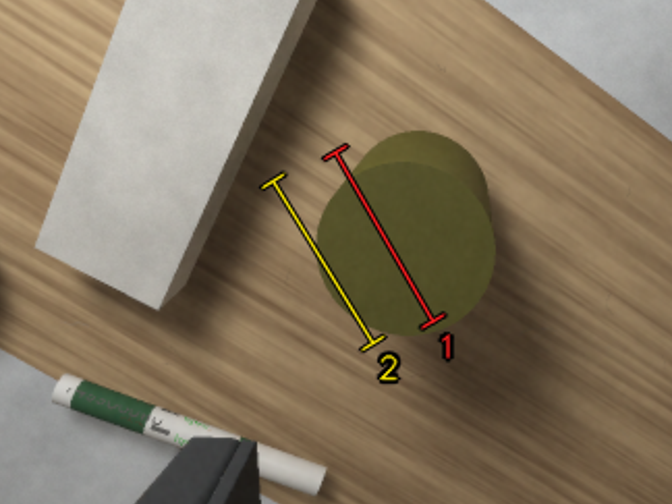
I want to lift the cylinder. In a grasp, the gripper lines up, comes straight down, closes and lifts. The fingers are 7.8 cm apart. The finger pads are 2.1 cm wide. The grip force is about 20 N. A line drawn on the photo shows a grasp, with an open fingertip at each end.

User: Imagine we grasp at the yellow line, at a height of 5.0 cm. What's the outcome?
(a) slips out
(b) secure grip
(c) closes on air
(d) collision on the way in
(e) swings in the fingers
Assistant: a
